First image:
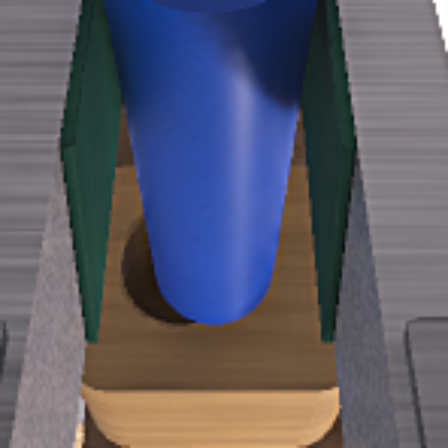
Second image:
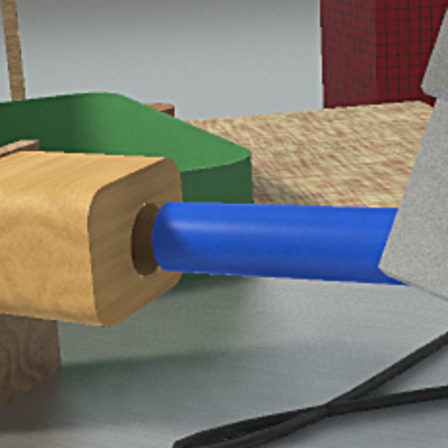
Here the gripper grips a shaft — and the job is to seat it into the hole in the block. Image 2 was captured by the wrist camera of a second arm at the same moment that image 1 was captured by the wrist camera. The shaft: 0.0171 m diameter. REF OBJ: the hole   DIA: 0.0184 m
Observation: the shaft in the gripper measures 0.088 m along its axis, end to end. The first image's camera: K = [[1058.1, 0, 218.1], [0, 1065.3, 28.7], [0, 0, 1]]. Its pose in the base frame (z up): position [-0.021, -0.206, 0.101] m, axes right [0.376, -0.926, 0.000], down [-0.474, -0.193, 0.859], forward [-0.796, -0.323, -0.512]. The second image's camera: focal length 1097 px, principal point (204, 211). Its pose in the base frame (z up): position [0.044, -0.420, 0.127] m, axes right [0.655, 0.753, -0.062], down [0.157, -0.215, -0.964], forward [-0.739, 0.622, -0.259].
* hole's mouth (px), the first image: (181, 262)
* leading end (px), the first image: (214, 264)
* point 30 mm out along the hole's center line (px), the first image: (174, 186)
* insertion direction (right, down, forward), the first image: [0.00, 0.51, 0.86]
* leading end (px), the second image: (169, 236)
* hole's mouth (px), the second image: (150, 240)
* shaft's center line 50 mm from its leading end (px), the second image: (365, 244)
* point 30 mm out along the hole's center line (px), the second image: (259, 249)
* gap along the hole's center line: 8.6 mm
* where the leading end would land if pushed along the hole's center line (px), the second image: (139, 233)
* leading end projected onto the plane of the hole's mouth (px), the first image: (214, 282)
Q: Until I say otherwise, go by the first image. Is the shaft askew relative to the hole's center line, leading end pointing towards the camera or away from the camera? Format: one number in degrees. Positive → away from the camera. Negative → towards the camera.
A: +2
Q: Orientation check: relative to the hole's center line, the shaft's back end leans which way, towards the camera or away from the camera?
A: towards
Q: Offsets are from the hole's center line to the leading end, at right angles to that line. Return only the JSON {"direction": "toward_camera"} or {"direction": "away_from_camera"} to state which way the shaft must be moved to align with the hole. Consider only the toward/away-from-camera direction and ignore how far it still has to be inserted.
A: {"direction": "away_from_camera"}
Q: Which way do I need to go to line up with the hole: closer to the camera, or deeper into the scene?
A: Deeper into the scene.
